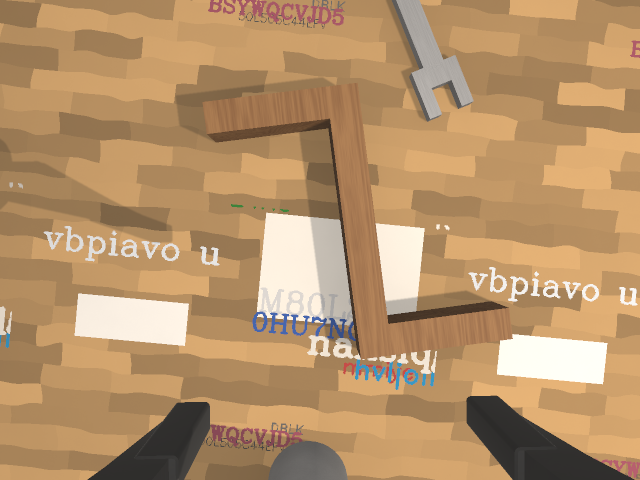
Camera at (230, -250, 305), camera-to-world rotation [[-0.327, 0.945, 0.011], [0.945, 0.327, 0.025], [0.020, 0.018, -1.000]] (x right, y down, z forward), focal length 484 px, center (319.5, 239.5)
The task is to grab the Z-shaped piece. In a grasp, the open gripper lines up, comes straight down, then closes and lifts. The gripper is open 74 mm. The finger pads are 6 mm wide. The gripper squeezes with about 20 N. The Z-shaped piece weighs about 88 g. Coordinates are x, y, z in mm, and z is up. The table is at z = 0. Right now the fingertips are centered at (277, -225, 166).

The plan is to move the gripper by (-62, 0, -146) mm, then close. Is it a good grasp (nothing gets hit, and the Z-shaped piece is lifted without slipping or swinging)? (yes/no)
yes

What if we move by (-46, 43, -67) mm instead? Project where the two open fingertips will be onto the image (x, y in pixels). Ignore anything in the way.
(372, 287) and (543, 284)

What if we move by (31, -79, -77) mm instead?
(53, 358) and (220, 355)

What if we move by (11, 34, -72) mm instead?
(310, 403) and (478, 399)

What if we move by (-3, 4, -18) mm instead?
(238, 389) and (464, 384)

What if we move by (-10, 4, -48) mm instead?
(254, 346) and (445, 343)

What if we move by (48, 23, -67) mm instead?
(256, 479) and (428, 475)

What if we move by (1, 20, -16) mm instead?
(279, 419) and (507, 414)

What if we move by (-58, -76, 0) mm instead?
(21, 137) and (283, 135)
